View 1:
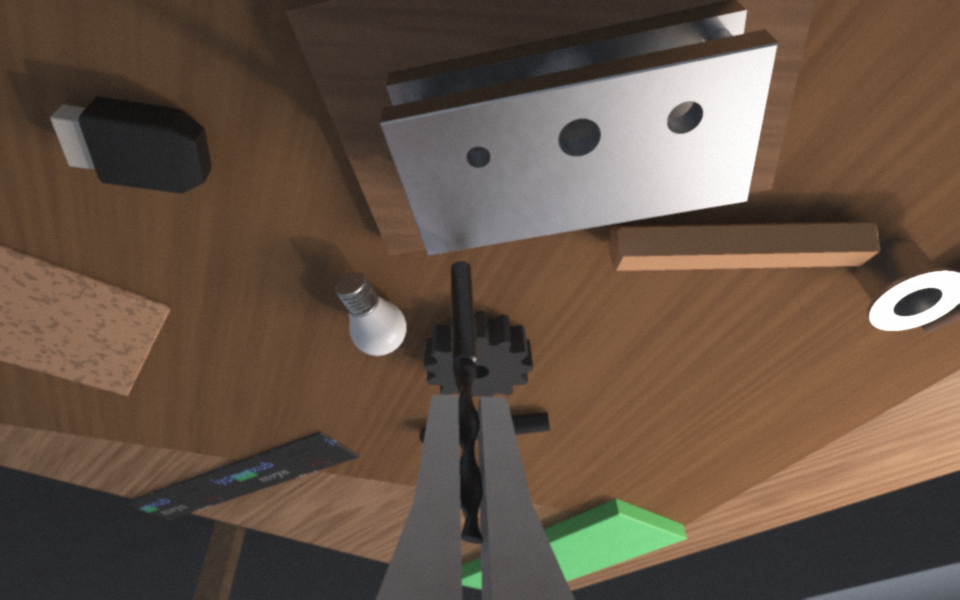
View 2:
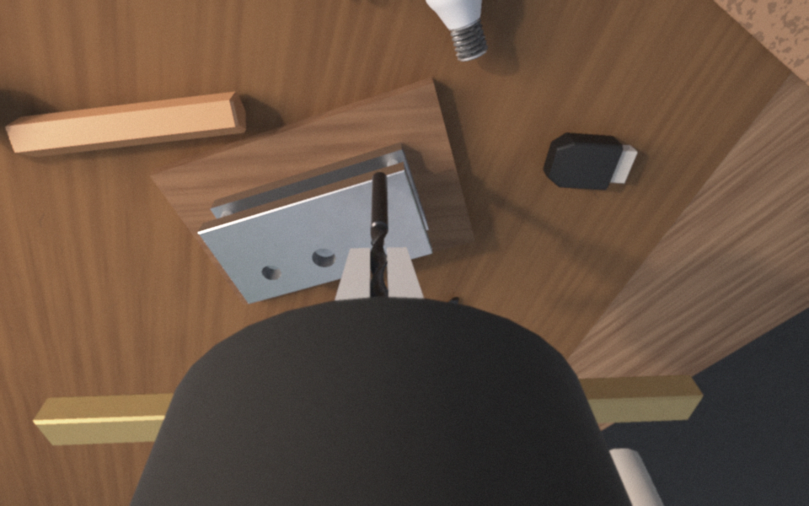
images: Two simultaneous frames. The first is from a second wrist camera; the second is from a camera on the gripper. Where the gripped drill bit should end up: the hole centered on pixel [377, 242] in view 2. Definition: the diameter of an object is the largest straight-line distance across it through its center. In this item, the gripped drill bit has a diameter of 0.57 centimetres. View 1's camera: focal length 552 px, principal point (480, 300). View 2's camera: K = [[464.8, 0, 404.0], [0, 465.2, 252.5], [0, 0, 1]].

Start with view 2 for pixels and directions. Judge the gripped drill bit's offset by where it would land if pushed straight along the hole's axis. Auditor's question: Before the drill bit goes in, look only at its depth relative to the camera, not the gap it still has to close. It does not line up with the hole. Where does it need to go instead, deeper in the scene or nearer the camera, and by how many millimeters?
Deeper in the scene, 32.6 mm

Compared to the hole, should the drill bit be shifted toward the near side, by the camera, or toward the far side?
Toward the far side, 32.6 mm.

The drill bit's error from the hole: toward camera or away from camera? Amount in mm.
Toward camera, 32.6 mm.

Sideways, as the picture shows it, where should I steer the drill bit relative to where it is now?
Further left

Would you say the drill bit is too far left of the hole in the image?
No

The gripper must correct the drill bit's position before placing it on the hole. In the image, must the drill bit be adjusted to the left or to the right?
To the left
